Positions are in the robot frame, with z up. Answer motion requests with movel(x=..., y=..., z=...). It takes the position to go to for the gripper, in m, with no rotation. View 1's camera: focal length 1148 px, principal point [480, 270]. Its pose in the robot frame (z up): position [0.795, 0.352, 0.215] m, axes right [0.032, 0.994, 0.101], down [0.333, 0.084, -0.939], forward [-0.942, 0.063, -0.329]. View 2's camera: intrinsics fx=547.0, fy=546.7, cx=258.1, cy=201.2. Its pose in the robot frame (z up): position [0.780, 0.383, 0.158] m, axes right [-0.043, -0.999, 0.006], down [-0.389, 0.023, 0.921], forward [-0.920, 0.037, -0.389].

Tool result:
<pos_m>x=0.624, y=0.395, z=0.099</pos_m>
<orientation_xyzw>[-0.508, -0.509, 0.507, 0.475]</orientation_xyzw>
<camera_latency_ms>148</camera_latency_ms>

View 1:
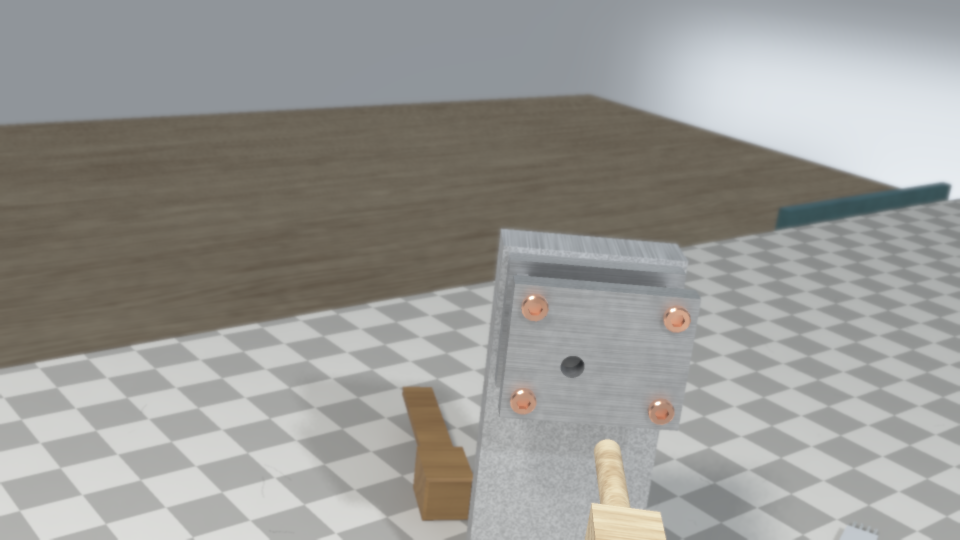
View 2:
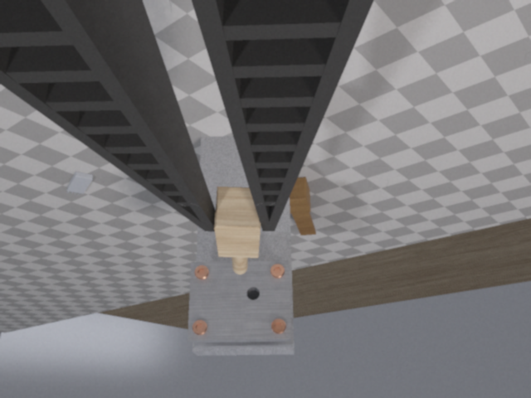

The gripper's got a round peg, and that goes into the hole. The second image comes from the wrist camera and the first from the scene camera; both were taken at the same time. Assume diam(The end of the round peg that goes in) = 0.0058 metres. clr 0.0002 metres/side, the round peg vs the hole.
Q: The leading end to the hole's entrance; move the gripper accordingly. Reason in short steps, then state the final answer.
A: Now at x=0.624, y=0.395, z=0.099
Move by x=-0.043, y=-0.003, z=0.000
x: 0.624 - 0.043 = 0.581
y: 0.395 - 0.003 = 0.392
z: 0.099 + 0.000 = 0.099
So: movel(x=0.581, y=0.392, z=0.099)
